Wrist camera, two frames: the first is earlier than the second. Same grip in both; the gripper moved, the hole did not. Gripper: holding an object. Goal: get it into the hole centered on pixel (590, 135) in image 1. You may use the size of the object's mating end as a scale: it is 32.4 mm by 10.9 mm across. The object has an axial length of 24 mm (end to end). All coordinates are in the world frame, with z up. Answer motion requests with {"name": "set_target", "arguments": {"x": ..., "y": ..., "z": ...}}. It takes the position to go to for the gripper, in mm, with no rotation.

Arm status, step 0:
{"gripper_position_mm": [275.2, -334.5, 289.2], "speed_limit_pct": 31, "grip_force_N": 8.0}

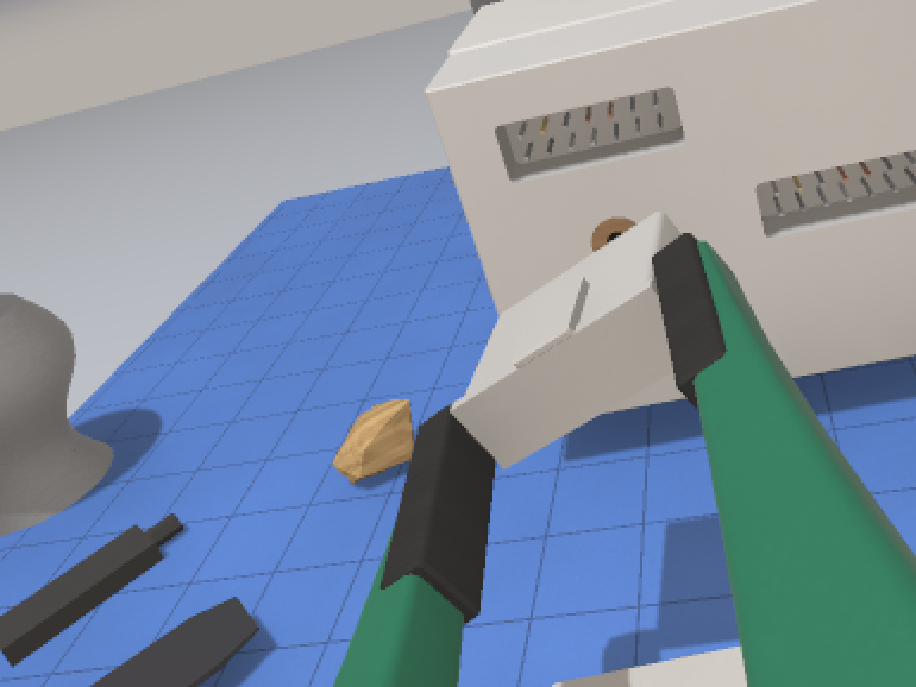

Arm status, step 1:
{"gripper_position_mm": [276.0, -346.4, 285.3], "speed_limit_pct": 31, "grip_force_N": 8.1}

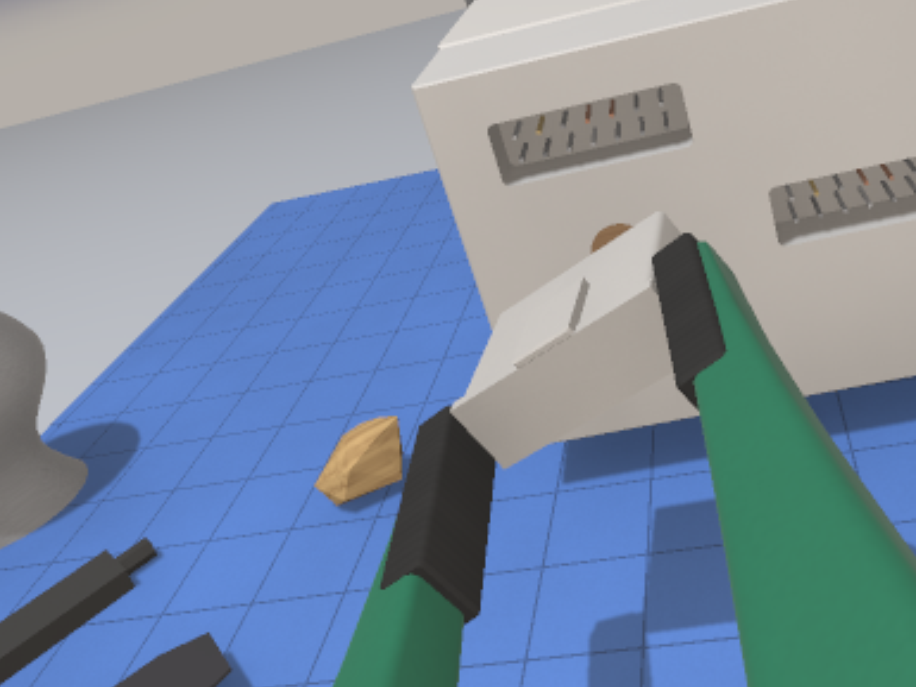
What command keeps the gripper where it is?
{"name": "set_target", "arguments": {"x": 276.0, "y": -346.4, "z": 285.3}}
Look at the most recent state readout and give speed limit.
31%
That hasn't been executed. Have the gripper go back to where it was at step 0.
{"name": "set_target", "arguments": {"x": 275.2, "y": -334.5, "z": 289.2}}
